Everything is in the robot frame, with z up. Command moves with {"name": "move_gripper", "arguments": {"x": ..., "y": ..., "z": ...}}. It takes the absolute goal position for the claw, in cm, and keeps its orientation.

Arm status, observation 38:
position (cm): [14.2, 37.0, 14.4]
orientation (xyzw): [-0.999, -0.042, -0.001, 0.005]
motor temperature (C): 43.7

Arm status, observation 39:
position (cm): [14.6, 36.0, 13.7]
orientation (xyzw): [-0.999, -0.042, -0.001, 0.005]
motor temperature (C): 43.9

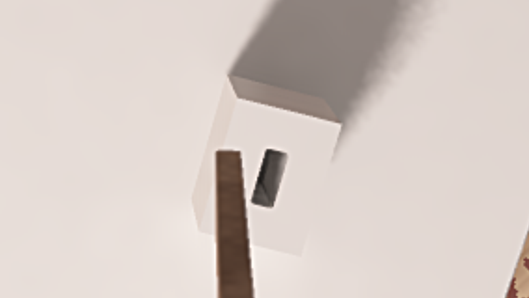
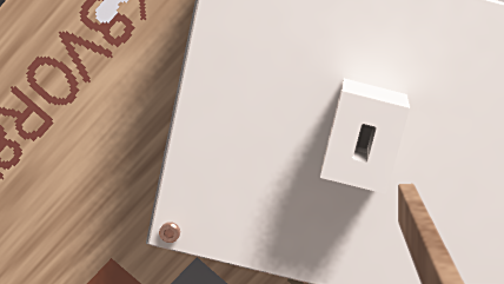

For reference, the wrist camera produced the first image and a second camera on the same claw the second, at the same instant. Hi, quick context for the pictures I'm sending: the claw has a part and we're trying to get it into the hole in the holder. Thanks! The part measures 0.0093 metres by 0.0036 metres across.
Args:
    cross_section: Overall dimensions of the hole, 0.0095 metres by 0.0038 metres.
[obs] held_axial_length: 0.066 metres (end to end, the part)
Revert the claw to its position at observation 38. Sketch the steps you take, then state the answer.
Now at [14.6, 36.0, 13.7]
Move by [-0.4, 1.0, 0.7]
x: 14.6 - 0.4 = 14.2
y: 36.0 + 1.0 = 37.0
z: 13.7 + 0.7 = 14.4
Answer: {"name": "move_gripper", "arguments": {"x": 14.2, "y": 37.0, "z": 14.4}}
